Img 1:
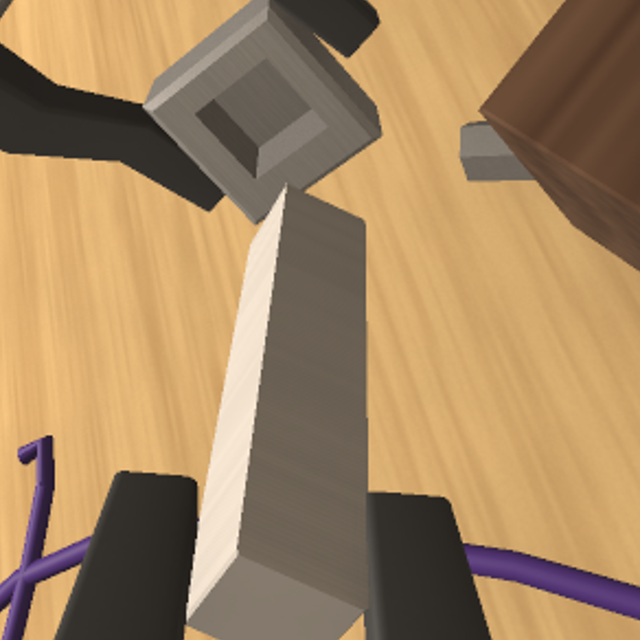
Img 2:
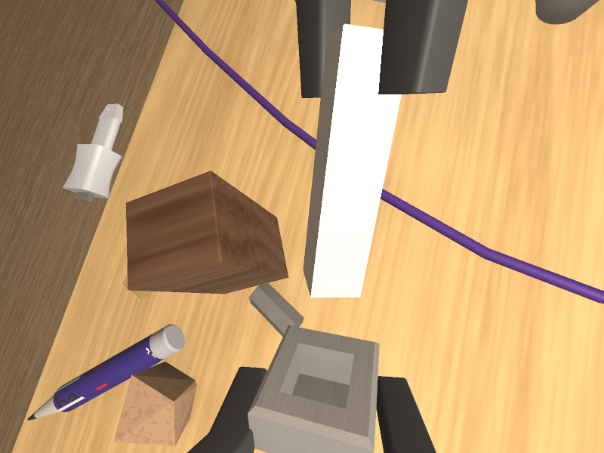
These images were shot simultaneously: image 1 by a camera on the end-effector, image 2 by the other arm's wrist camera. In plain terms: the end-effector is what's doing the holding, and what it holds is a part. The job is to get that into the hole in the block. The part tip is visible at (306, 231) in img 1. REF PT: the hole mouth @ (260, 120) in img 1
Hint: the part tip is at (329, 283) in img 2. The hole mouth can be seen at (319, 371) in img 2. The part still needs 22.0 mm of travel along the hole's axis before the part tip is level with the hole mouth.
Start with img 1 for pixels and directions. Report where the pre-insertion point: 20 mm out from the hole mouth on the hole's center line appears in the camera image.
(255, 170)
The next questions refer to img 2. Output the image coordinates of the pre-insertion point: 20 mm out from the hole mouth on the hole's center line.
(319, 317)
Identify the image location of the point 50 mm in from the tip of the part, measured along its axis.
(355, 107)
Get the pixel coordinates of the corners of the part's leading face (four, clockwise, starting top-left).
(302, 270), (346, 270), (360, 297), (310, 298)
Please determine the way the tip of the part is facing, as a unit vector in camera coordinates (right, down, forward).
[-0.08, 0.91, 0.40]
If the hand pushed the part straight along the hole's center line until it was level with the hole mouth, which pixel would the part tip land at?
(328, 338)
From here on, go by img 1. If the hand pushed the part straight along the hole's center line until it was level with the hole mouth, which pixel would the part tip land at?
(306, 170)
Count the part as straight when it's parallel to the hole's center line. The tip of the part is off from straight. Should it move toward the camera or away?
away
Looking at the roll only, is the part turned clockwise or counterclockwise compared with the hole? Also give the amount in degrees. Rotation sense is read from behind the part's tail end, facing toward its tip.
counterclockwise, 24 deg
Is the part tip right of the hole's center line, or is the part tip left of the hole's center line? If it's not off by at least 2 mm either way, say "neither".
right
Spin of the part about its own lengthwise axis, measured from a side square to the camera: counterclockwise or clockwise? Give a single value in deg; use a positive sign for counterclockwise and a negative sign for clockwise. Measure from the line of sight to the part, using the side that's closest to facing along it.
-22
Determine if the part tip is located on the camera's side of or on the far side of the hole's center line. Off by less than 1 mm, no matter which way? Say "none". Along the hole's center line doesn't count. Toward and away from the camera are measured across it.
far side
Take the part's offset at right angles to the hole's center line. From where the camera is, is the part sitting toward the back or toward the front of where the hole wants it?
back
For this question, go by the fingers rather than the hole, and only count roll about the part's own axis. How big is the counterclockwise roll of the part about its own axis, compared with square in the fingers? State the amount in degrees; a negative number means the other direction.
-24
